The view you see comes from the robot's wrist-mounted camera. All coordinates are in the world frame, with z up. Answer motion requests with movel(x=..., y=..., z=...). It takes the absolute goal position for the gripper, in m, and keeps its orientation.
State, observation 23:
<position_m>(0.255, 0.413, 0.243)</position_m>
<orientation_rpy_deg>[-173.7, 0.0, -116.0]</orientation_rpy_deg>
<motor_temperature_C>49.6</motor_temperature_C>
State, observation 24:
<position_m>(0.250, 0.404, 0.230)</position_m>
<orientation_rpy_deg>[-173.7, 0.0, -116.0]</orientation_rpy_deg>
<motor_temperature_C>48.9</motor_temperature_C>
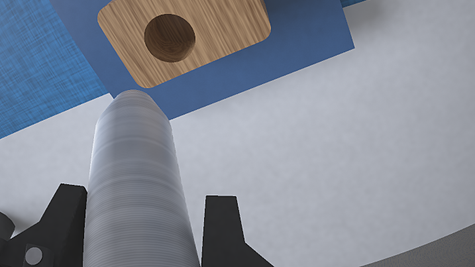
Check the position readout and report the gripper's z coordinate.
0.230 m
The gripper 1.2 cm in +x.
movel(x=0.262, y=0.404, z=0.230)
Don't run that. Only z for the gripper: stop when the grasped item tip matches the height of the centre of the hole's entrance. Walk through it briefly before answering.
Now at (0.250, 0.404, 0.230)
Move by (0.000, 0.000, -0.068)
x: 0.250 + 0.000 = 0.250
y: 0.404 + 0.000 = 0.404
z: 0.230 - 0.068 = 0.162
Answer: movel(x=0.250, y=0.404, z=0.162)
